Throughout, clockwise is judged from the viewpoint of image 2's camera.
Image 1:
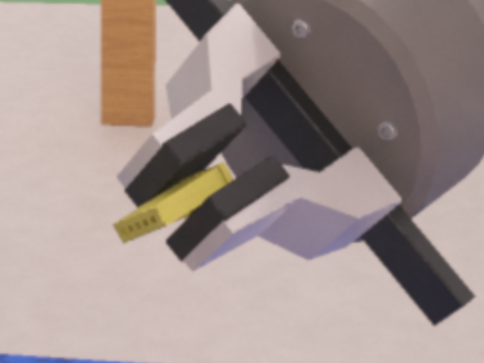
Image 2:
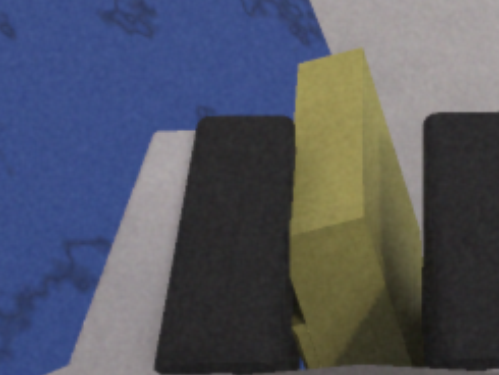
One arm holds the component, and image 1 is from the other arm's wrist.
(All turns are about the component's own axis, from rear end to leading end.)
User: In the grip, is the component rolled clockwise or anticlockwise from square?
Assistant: anticlockwise

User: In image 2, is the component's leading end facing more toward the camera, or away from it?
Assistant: away

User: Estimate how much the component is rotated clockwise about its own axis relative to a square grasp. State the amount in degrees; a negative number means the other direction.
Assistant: -15
